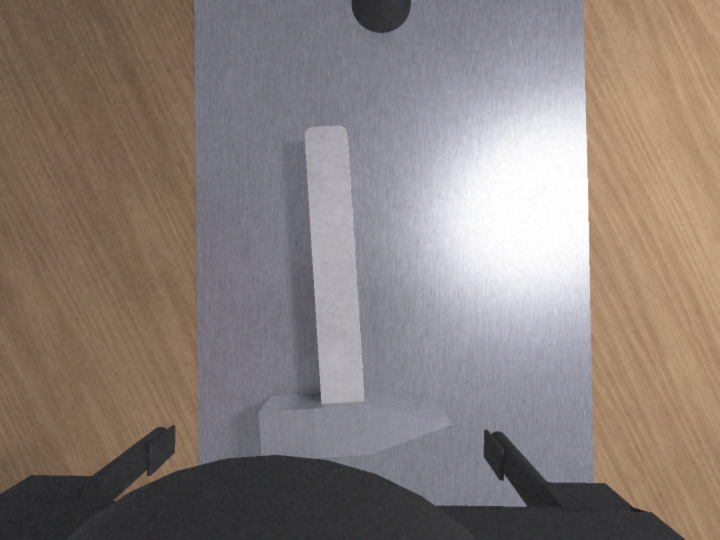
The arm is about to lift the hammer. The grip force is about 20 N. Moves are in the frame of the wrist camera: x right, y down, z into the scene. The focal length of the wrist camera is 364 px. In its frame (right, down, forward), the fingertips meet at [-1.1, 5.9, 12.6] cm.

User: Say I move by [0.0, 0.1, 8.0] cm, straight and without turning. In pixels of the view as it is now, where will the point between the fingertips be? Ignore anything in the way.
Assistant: [341, 376]

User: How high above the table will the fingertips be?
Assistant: 4.5 cm

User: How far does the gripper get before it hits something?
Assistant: All the way

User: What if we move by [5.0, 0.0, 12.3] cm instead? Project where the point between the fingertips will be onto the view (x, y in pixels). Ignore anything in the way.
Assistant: [417, 356]

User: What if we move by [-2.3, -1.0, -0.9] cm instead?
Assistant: [256, 424]

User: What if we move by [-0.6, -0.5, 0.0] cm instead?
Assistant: [310, 425]

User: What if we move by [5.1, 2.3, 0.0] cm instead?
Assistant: [475, 505]
